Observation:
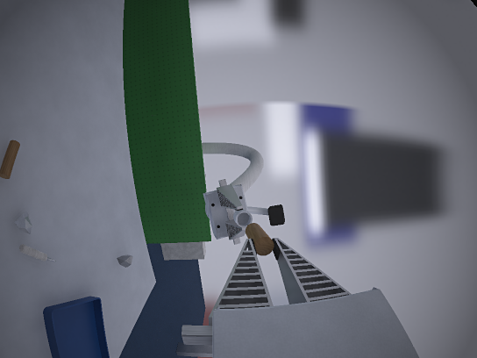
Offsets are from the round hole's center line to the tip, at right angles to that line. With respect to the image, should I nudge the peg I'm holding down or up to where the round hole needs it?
up
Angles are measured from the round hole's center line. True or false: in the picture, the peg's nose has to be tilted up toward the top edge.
False
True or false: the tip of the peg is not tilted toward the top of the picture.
False
